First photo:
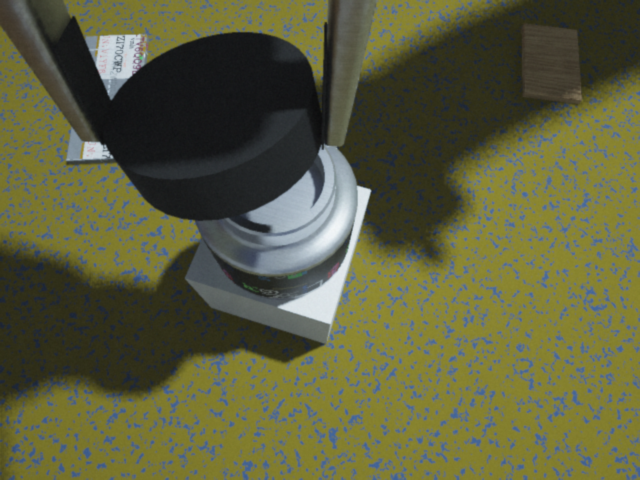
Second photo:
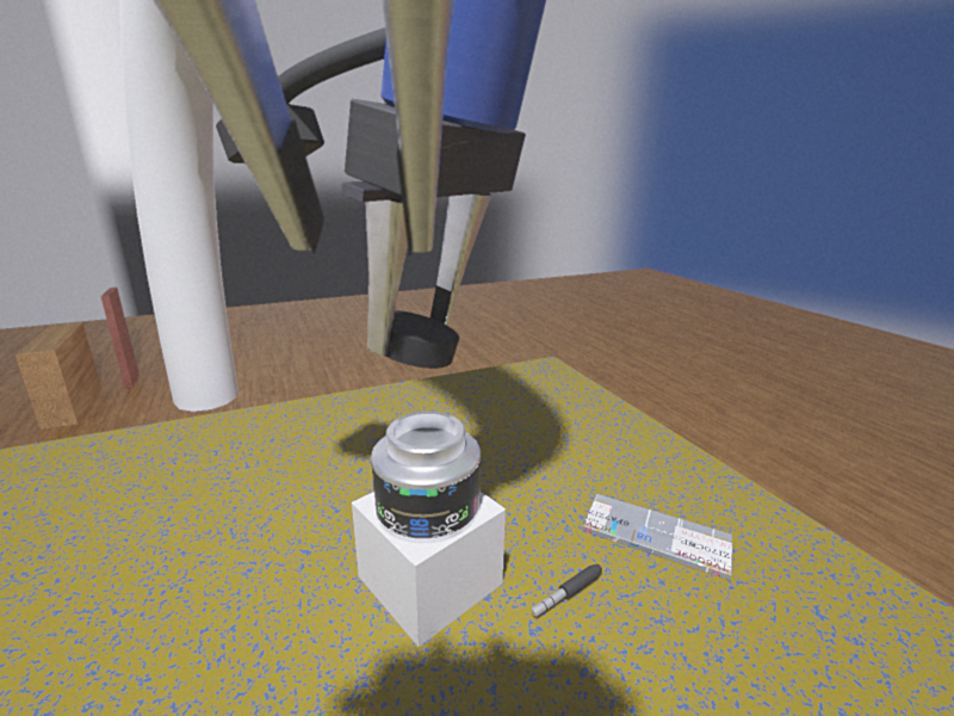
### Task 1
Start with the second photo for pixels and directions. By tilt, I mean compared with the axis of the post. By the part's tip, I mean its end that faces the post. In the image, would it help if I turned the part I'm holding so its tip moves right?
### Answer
Yes
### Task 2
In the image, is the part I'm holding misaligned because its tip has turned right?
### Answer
No
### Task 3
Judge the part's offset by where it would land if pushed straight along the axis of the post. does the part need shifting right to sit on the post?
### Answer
yes
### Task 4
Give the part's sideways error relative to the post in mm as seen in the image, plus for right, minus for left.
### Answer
-8.0 mm
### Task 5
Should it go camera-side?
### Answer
Yes.
